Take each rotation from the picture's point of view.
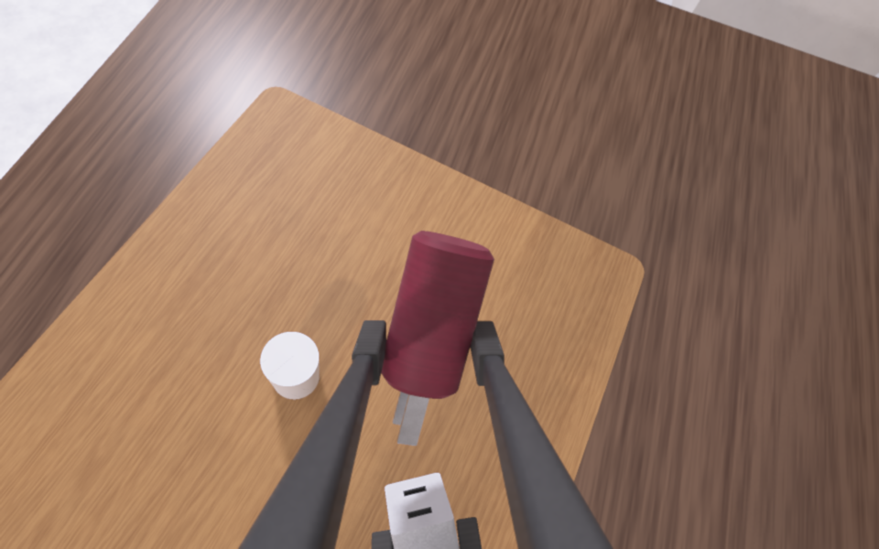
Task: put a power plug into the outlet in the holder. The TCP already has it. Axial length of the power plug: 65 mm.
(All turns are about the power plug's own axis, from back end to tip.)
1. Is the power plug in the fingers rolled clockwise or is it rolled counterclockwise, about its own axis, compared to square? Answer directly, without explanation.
counterclockwise
